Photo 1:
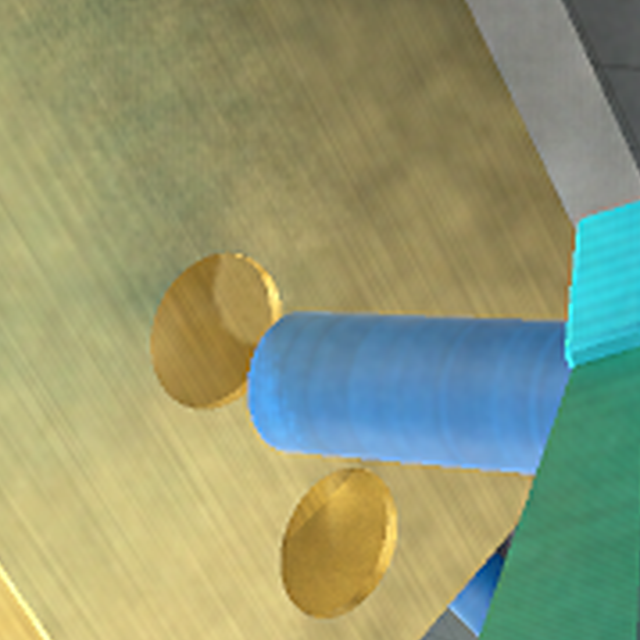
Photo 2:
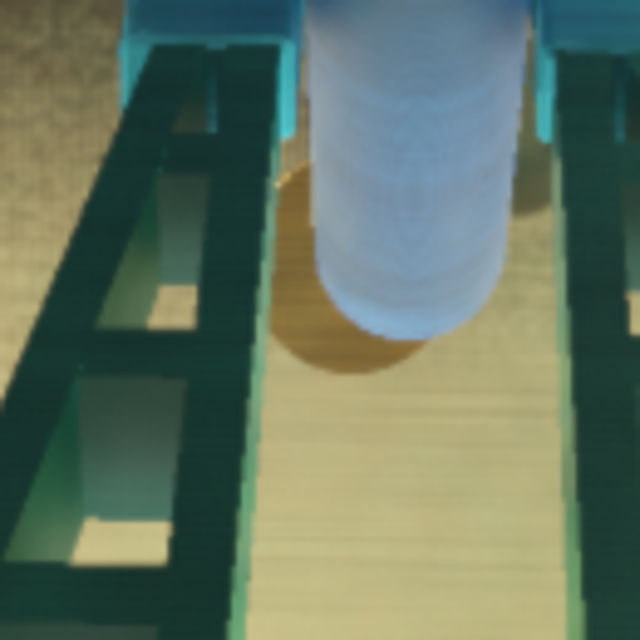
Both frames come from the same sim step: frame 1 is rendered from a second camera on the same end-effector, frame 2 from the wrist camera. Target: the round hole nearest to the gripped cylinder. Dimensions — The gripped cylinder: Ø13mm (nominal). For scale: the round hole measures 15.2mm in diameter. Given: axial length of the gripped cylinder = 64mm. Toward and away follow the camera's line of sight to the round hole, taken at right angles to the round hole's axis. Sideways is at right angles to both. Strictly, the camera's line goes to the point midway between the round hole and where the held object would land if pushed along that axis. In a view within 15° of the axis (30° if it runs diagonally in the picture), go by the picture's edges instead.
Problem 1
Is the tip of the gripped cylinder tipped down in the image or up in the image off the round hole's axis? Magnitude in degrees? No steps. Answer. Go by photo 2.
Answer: Down, 10.9°
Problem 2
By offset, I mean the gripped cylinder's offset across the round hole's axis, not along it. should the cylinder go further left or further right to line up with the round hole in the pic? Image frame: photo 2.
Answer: further left
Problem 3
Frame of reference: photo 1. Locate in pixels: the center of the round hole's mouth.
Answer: (217, 330)
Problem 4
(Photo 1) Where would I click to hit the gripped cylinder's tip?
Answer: (297, 380)
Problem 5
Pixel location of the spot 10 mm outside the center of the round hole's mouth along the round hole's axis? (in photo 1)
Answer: (279, 347)
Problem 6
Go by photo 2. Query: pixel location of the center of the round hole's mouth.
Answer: (353, 259)
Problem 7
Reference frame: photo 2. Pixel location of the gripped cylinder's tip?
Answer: (410, 241)
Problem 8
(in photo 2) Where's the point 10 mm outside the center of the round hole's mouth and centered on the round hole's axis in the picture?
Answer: (351, 238)
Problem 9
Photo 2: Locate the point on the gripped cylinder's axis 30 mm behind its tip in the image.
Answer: (415, 67)
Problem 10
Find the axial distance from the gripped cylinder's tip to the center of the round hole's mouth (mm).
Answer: 10 mm
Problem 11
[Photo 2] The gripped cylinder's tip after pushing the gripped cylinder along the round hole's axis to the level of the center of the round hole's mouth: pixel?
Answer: (409, 262)
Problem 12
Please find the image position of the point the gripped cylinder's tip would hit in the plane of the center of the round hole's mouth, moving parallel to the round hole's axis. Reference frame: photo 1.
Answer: (234, 362)
